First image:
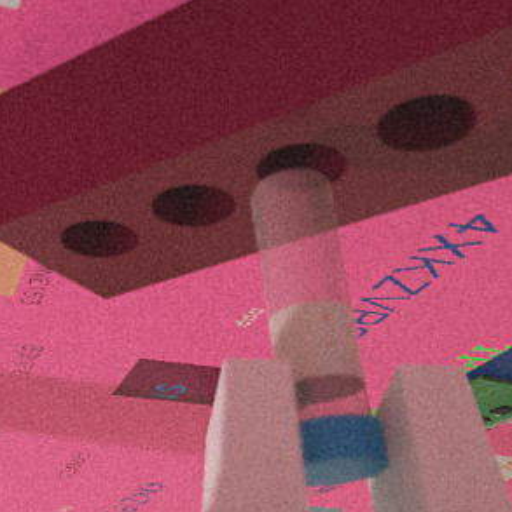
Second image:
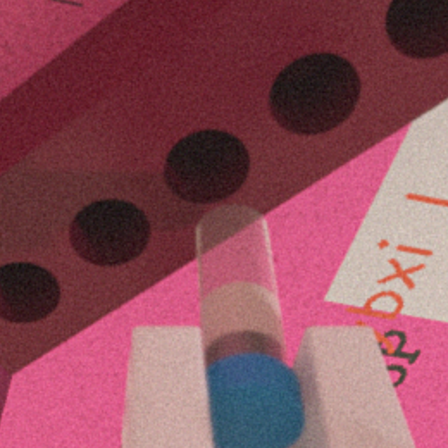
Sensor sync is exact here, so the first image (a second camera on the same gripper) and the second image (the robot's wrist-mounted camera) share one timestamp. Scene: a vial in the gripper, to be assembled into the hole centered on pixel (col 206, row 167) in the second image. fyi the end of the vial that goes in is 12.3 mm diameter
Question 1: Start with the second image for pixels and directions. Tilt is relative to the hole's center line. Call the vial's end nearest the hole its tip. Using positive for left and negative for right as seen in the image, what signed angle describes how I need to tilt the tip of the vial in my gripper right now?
5°
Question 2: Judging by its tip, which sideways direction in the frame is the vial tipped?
Right
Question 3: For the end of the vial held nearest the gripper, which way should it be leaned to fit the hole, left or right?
right
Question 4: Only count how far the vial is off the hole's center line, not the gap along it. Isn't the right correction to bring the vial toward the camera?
Yes
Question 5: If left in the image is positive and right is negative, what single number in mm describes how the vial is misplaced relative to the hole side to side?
-1.4 mm
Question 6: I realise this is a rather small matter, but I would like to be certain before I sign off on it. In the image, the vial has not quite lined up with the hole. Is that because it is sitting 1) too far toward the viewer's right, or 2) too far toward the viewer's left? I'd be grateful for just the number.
1
